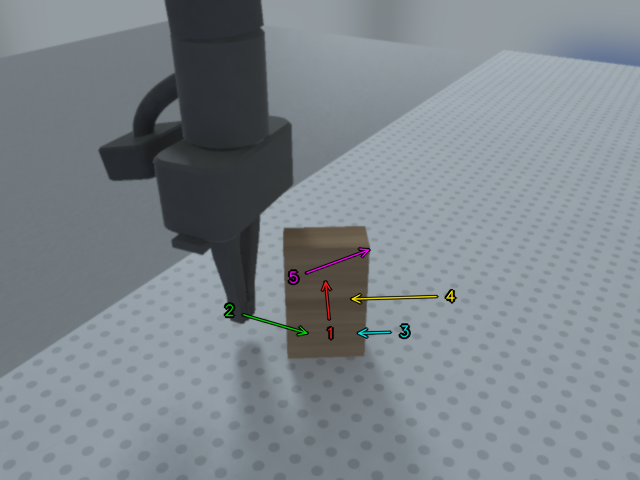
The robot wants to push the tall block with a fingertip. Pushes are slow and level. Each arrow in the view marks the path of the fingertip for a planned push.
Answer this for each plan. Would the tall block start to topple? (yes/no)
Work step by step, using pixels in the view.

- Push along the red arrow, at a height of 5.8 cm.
Center of mass: (325, 294)
Path: (329, 319) to (325, 282)
The push is 5.8 cm up, and the edge of the base is 1.3 cm past the center of mass.
Tipping takes table friction over about 0.2, and most tables have more.
Answer: yes
